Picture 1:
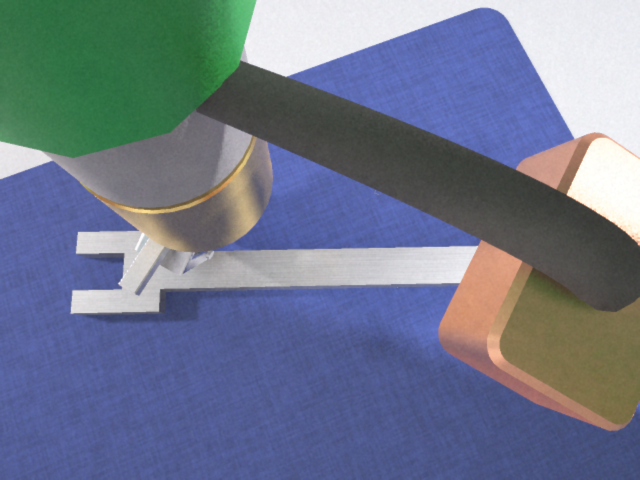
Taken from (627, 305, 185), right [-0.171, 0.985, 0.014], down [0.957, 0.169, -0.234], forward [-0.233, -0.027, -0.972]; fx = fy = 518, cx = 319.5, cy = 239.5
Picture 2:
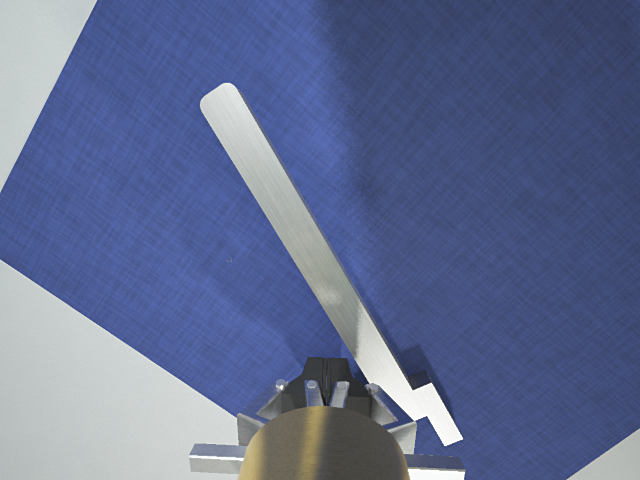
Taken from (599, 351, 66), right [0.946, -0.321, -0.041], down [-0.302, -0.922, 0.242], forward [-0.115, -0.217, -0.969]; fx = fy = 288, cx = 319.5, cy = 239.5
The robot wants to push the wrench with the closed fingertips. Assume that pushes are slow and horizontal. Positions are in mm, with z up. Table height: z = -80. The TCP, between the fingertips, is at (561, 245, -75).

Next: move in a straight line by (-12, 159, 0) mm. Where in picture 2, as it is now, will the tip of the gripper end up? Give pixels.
(191, 91)

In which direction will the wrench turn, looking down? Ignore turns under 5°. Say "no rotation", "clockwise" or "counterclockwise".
no rotation
